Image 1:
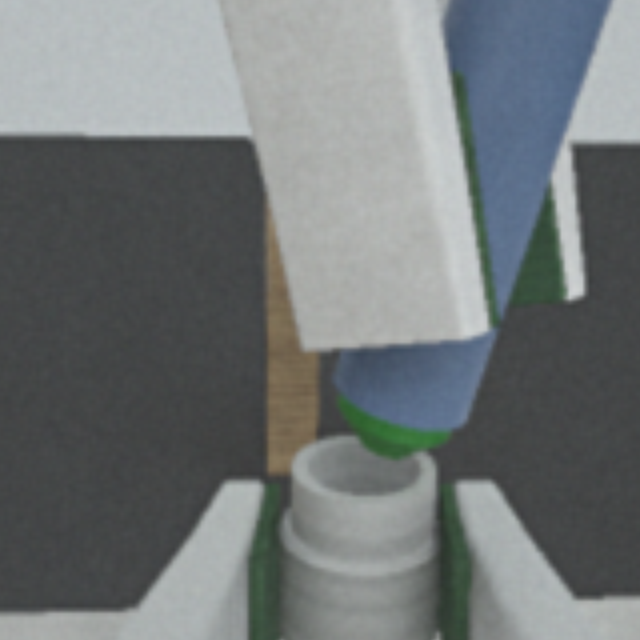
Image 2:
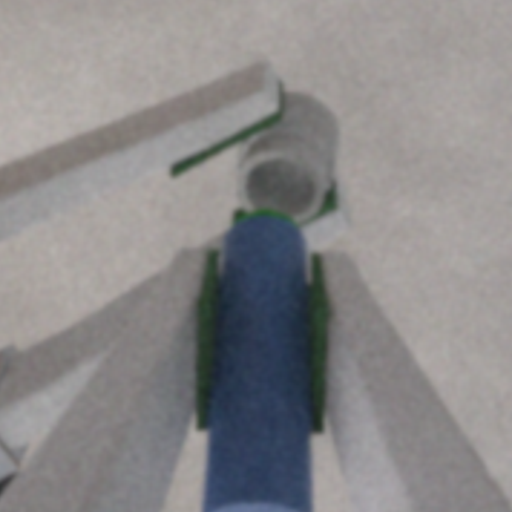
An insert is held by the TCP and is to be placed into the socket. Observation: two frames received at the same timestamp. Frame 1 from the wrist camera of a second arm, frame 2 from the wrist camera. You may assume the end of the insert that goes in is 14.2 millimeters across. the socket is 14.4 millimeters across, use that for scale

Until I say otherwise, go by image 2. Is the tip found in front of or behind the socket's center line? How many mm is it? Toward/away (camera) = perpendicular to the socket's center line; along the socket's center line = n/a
4.3 mm behind
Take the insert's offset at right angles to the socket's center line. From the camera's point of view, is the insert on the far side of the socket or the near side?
The far side
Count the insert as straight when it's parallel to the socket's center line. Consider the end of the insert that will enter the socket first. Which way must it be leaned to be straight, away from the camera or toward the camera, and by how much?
Away from the camera, 10°
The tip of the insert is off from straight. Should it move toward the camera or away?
away
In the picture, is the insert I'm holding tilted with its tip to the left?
Yes
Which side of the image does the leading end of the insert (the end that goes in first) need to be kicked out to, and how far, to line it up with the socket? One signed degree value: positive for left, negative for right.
-9°
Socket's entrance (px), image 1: (364, 467)
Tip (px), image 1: (384, 445)
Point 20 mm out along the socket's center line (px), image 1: (371, 319)
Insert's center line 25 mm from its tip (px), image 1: (445, 257)
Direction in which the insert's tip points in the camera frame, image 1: [-0.27, 0.90, 0.34]
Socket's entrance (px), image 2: (279, 189)
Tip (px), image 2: (265, 219)
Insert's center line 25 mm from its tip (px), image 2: (262, 322)
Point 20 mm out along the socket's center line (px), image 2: (265, 248)
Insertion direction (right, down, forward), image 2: [0.15, -0.45, 0.88]
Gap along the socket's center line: 5.2 mm
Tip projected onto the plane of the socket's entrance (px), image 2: (268, 204)
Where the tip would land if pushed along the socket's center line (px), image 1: (382, 483)
